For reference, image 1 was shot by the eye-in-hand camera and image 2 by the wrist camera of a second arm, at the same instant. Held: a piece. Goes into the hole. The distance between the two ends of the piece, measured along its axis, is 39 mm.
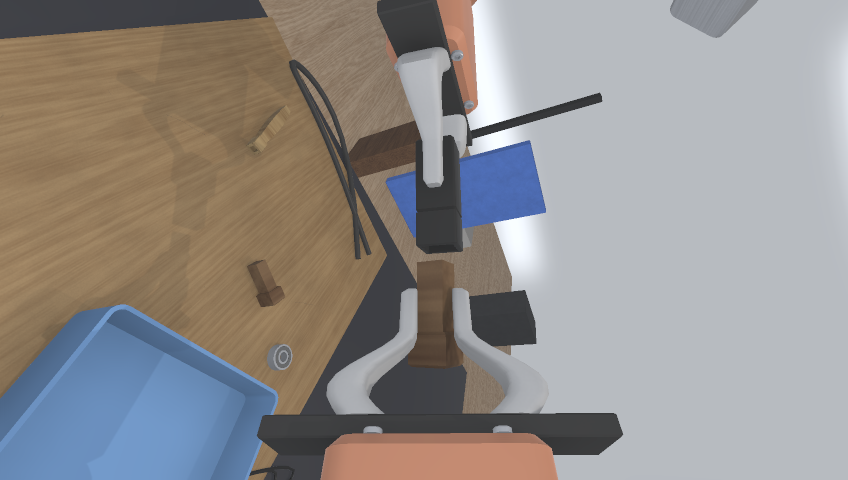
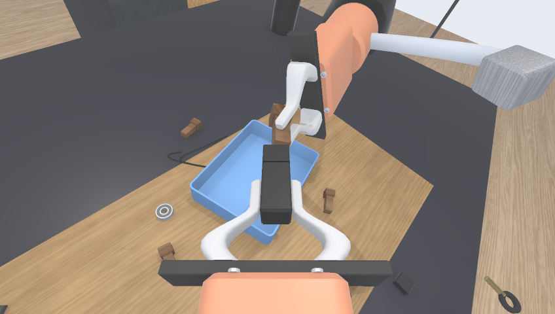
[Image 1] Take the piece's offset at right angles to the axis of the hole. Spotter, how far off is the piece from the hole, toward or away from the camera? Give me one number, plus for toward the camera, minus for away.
+3.1 mm

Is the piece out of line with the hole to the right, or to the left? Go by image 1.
left

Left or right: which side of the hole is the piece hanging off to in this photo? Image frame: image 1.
left
